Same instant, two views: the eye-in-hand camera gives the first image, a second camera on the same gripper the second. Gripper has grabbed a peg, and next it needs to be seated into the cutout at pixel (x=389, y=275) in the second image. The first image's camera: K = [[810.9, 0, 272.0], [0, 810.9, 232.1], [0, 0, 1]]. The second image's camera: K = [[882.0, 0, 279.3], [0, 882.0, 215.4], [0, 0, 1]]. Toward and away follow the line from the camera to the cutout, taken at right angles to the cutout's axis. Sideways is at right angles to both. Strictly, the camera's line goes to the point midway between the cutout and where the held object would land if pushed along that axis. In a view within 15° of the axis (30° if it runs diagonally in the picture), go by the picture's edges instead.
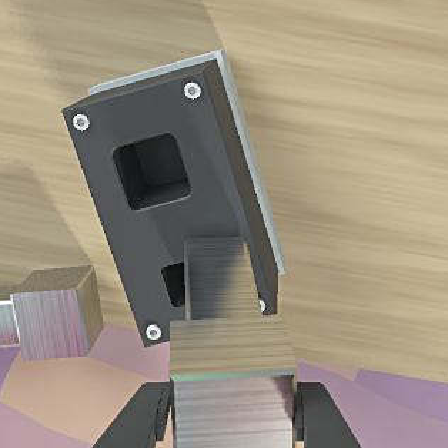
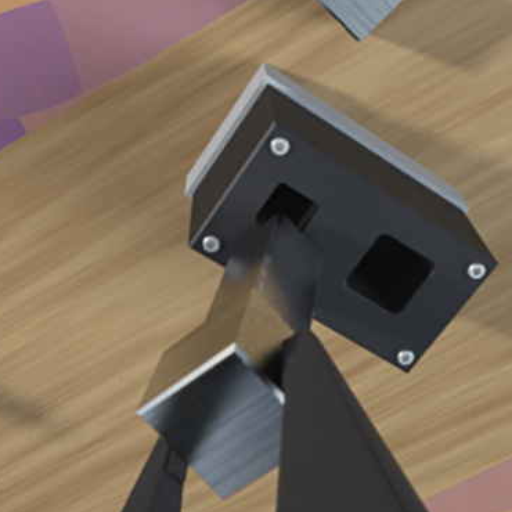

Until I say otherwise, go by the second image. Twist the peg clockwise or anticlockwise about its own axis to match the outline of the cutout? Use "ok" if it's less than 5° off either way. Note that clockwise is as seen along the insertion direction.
anticlockwise
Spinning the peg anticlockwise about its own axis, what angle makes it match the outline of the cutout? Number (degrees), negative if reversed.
16
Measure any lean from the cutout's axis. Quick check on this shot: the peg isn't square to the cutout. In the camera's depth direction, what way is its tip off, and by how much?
Away from the camera, 3°
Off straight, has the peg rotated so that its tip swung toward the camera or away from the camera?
Away from the camera
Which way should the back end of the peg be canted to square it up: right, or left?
It should be canted right.
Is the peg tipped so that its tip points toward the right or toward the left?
Its tip points toward the right.
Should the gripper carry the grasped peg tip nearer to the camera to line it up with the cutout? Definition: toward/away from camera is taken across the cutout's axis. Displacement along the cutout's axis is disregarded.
no
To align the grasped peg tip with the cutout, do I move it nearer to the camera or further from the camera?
further
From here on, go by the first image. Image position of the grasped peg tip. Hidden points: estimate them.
(215, 265)
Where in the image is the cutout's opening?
(151, 172)
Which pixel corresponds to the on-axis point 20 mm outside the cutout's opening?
(141, 186)
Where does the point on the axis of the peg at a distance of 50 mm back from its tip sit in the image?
(224, 339)
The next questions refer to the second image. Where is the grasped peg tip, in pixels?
(278, 253)
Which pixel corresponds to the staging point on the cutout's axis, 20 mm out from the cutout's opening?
(401, 304)
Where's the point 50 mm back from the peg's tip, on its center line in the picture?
(255, 332)
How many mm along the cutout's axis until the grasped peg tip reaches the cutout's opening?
3.6 mm
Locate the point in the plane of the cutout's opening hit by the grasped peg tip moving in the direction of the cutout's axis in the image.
(277, 249)
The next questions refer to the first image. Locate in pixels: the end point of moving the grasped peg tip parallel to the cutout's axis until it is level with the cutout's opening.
(216, 262)
